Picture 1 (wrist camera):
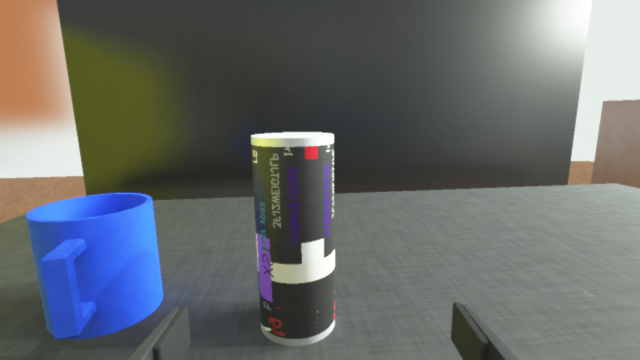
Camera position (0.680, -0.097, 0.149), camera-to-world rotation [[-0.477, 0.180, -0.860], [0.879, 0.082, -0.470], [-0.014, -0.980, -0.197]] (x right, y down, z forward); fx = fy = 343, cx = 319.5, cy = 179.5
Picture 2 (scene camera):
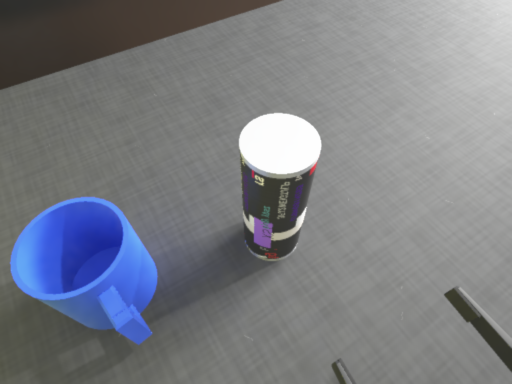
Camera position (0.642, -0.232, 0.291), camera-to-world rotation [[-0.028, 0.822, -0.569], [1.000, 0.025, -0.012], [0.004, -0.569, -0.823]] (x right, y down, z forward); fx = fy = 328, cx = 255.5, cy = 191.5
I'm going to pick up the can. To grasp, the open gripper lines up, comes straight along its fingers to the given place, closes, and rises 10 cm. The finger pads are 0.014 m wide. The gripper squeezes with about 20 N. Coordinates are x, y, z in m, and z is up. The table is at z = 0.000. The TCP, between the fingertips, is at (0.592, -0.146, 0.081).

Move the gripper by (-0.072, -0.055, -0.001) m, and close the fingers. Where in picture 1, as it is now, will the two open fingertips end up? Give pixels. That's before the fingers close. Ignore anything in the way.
(222, 232) and (369, 230)

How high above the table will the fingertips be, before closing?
0.080 m

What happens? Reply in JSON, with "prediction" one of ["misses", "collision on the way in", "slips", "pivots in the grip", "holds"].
{"prediction": "misses"}

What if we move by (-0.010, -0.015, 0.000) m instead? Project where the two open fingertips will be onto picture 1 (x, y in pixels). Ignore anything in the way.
(182, 299) and (413, 295)

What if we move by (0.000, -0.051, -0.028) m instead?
(109, 350) and (316, 346)

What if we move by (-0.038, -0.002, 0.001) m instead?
(257, 272) and (459, 269)

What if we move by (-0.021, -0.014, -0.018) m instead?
(211, 325) and (420, 322)
